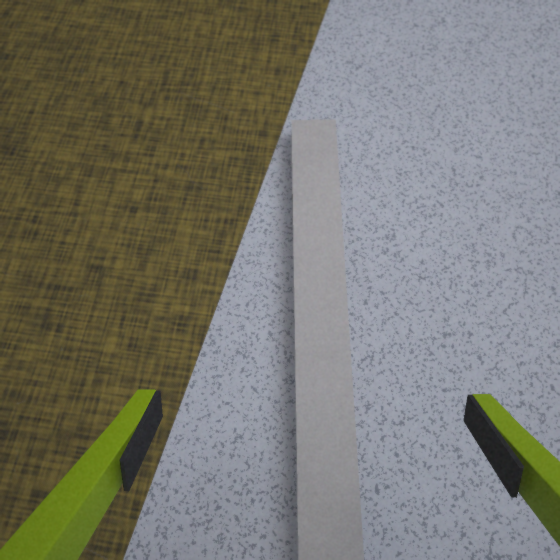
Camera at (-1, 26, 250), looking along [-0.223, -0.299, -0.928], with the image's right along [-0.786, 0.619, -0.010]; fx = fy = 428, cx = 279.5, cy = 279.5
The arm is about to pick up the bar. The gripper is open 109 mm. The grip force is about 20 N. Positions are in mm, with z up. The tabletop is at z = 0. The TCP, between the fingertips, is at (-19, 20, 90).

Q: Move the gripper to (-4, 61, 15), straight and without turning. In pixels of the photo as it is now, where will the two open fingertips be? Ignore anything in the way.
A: (221, 506) and (446, 510)

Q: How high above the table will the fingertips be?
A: 15 mm

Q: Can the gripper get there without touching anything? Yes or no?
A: Yes
